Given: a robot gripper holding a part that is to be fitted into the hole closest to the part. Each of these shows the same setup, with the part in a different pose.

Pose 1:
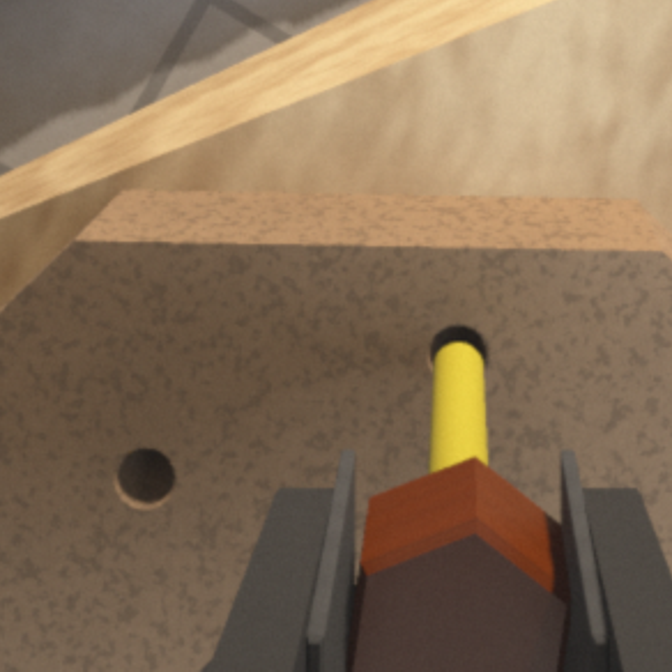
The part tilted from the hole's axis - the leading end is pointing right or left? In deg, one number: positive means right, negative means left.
0
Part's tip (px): (458, 368)
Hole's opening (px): (458, 355)

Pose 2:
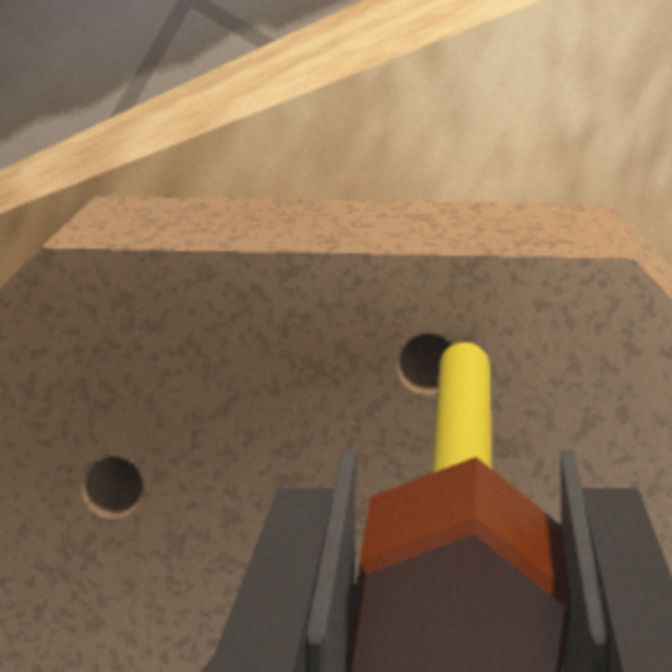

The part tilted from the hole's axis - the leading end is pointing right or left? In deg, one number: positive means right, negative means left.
1
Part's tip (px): (464, 367)
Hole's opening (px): (427, 363)

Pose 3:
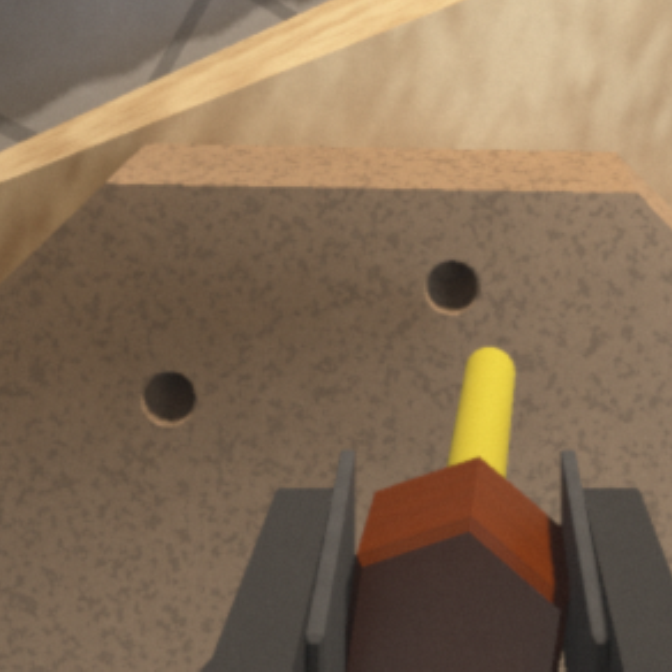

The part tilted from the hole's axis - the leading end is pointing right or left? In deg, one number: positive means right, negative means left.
6
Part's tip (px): (489, 372)
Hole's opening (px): (452, 287)

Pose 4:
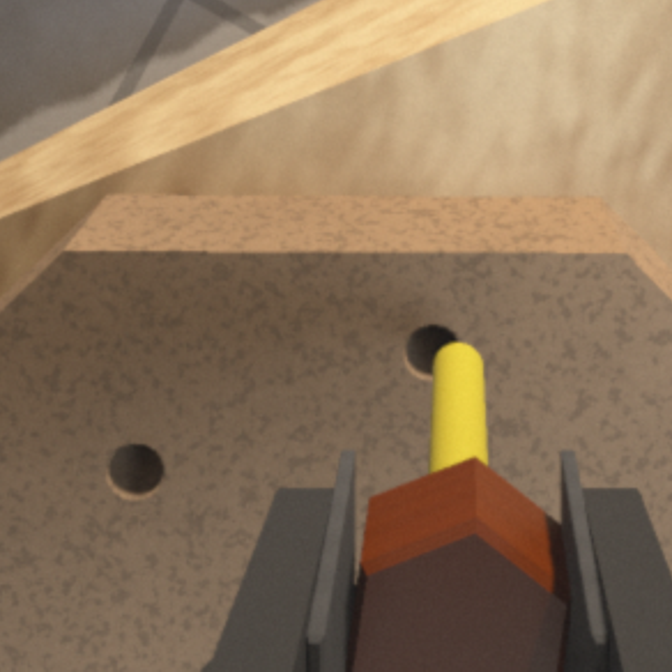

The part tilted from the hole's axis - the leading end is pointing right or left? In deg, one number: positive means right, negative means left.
2
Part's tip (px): (458, 368)
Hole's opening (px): (432, 352)

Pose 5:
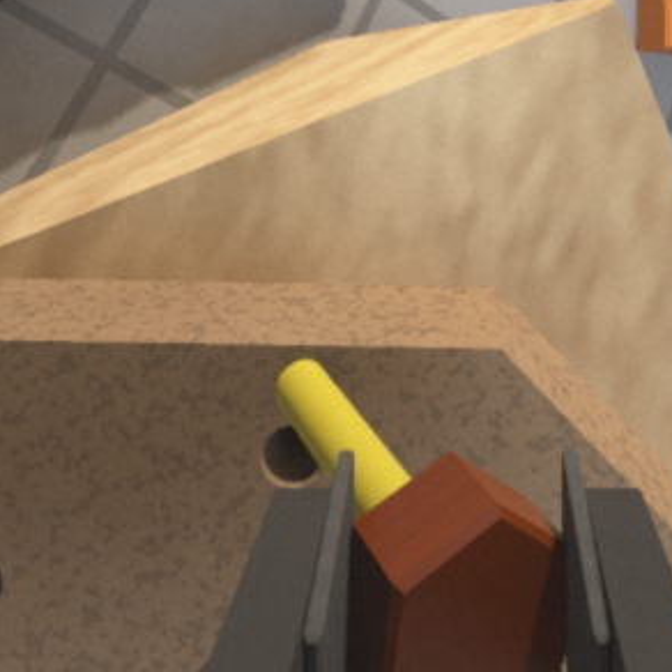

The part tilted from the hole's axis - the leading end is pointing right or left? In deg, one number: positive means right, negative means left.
-27
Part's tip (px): (300, 386)
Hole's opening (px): (292, 456)

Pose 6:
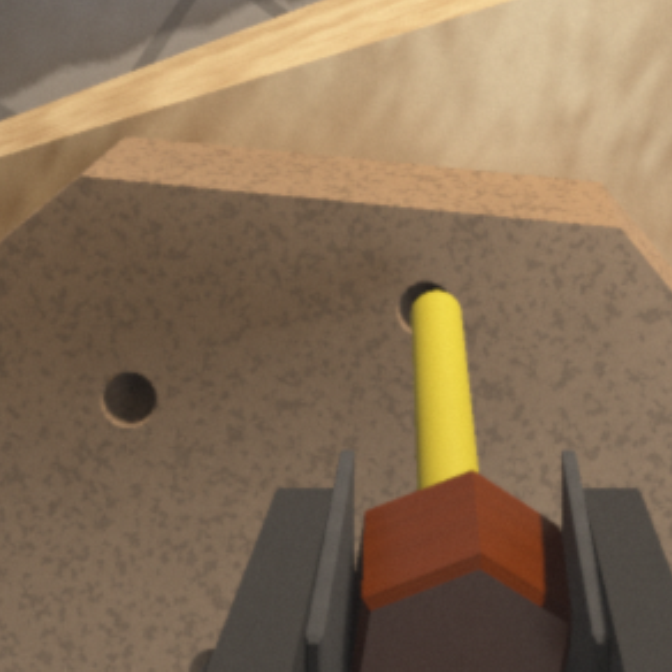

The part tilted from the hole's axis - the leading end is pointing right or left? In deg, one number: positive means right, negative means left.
-4
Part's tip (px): (435, 314)
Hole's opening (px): (425, 308)
